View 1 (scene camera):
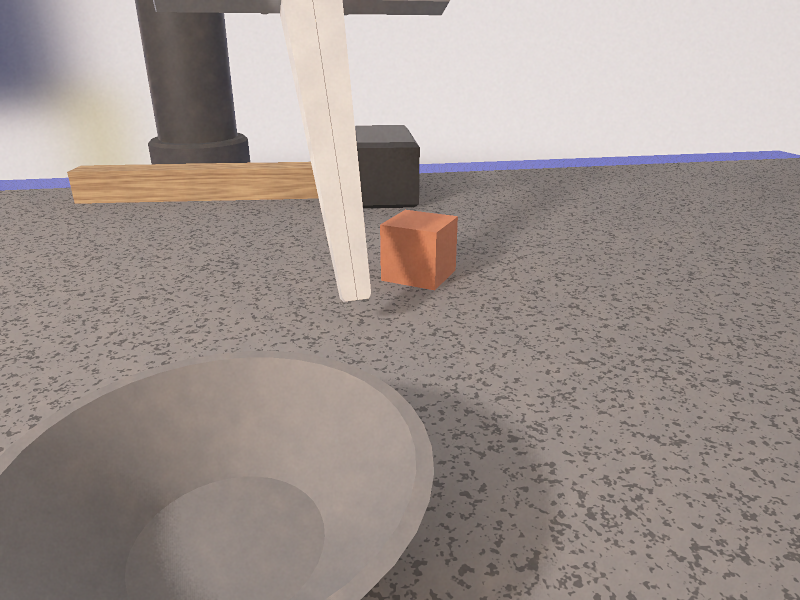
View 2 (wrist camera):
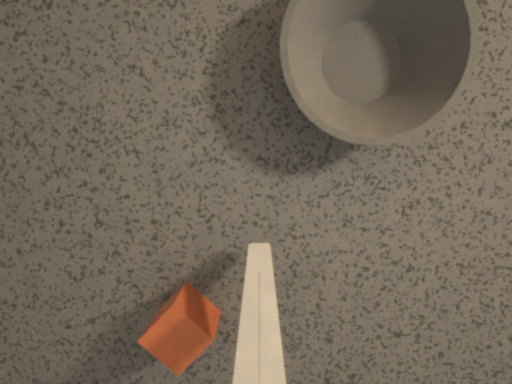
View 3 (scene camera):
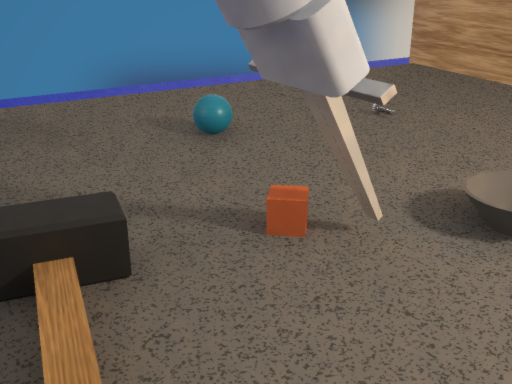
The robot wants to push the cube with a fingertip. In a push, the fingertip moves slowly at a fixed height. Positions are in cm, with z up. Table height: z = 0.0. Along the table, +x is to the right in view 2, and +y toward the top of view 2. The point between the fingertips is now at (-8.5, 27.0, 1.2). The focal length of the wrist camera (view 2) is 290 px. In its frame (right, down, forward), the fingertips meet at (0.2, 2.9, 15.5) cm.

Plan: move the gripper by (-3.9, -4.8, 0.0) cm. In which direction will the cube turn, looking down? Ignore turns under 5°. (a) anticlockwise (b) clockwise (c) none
b

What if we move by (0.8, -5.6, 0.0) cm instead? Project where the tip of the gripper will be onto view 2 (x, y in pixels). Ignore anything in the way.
(272, 343)

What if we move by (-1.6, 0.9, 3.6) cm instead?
(219, 250)
